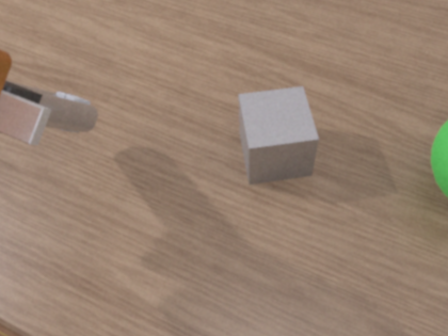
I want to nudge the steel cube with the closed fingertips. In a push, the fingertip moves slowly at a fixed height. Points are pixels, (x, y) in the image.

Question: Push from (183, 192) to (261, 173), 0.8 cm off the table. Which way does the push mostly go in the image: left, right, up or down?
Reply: right

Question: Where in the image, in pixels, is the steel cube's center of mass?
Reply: (275, 135)

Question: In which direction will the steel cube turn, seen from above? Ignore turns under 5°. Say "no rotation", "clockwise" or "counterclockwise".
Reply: counterclockwise
